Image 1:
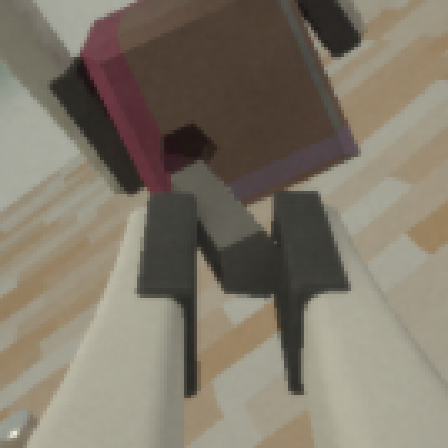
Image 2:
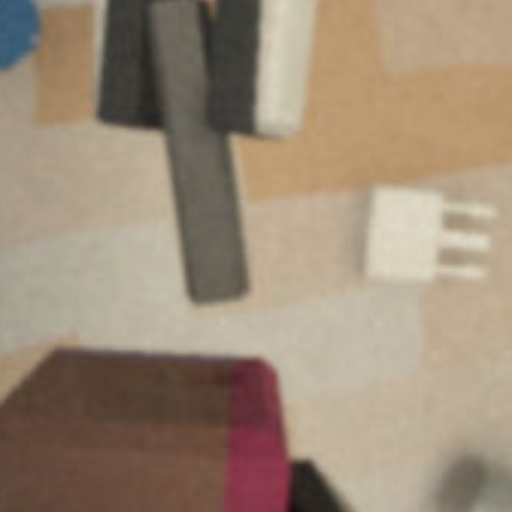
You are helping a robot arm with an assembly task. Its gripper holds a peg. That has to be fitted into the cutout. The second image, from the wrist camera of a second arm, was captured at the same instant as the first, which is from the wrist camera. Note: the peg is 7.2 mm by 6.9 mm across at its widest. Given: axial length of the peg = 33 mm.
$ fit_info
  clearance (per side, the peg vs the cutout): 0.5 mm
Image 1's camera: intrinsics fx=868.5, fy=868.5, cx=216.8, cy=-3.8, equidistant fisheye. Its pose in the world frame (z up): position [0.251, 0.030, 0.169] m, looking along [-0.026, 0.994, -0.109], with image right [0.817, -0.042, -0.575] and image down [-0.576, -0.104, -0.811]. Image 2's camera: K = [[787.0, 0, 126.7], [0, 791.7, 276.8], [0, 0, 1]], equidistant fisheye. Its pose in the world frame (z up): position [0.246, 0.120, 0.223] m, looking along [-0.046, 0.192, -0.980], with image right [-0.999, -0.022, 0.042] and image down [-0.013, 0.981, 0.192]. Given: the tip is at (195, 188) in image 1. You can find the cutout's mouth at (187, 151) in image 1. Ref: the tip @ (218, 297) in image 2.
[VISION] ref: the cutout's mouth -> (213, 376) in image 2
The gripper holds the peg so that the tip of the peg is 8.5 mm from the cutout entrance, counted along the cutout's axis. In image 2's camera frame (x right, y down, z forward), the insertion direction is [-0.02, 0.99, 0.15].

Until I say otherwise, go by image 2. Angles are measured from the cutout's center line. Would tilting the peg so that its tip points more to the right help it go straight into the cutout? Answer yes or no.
no
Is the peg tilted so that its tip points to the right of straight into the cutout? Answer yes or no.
yes
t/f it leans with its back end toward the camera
true
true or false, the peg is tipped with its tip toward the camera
false
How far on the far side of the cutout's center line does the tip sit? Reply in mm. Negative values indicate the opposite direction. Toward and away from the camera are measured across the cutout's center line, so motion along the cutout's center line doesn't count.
2
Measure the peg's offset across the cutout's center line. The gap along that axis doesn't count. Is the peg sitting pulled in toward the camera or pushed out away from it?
Pushed out away from the camera, 2 mm.
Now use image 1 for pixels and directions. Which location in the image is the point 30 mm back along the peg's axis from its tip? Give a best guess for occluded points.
(247, 258)
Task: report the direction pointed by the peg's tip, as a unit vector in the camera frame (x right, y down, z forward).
[-0.19, -0.02, 0.98]
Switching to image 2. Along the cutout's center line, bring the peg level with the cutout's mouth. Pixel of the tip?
(215, 371)
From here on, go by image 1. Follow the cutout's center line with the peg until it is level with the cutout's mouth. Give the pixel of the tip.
(193, 167)
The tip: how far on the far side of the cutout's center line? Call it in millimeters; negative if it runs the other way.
2
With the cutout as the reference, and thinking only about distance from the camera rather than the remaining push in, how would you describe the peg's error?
Further from the camera than the target
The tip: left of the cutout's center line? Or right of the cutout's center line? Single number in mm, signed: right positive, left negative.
1
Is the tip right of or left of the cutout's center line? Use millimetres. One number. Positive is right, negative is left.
1
